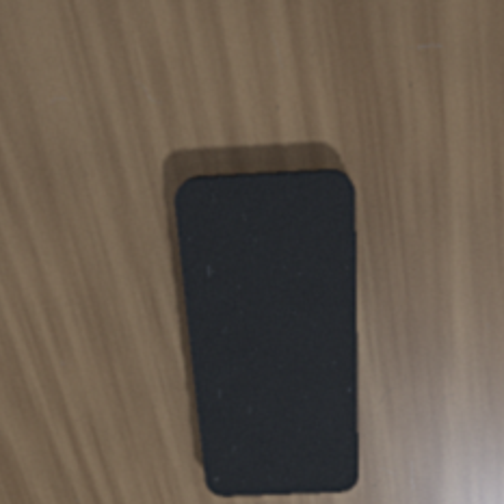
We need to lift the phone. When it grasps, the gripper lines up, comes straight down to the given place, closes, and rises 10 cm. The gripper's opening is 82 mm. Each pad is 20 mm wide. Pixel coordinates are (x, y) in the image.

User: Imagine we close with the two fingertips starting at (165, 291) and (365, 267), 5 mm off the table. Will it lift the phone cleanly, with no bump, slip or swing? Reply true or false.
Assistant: true
